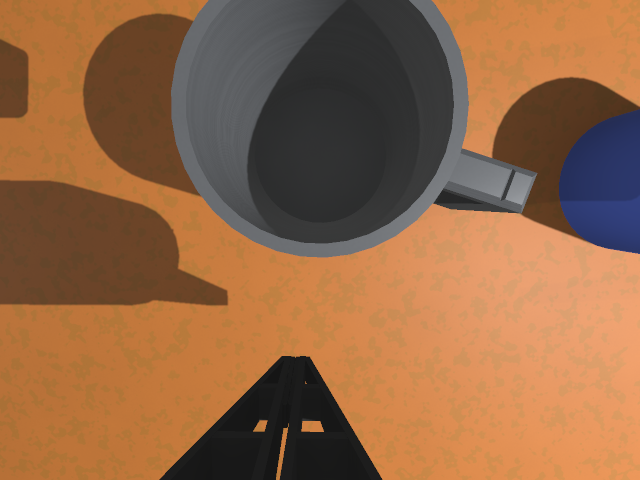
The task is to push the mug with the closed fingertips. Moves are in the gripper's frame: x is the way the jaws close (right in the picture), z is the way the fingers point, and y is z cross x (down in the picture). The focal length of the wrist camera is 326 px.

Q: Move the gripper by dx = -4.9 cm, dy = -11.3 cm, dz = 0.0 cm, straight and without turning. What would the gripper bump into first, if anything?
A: The mug

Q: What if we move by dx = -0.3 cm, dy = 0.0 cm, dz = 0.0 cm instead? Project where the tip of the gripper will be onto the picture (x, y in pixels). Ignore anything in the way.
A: (287, 366)

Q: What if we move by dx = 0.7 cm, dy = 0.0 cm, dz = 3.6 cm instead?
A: (316, 327)
